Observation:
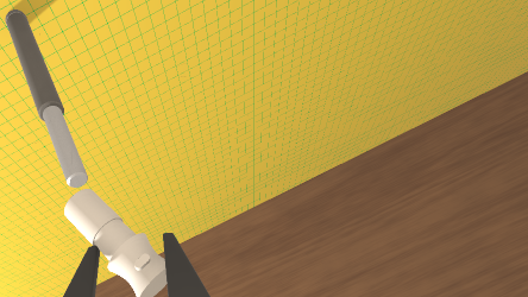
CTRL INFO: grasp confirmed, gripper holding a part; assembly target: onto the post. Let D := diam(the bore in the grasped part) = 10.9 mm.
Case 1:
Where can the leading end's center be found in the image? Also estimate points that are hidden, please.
(79, 203)
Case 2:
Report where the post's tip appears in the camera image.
(78, 181)
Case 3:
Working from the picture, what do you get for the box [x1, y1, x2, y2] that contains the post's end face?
[69, 174, 86, 187]
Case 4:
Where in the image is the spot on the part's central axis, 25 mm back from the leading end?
(112, 237)
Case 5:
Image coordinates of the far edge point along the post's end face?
(80, 186)
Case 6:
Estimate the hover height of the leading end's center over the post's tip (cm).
1.2
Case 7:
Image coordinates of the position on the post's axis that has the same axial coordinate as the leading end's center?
(84, 199)
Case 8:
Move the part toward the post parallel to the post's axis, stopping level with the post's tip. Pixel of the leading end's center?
(72, 185)
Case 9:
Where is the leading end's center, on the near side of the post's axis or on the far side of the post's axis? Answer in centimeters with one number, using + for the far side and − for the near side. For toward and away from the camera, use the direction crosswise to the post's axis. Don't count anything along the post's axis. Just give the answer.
+0.2
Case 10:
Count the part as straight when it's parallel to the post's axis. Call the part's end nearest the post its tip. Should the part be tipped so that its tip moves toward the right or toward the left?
Its tip should move toward the right.
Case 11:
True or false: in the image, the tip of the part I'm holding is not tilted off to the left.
False
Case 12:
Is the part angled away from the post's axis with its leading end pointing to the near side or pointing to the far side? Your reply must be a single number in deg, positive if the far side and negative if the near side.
-3
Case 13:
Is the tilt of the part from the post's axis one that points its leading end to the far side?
no
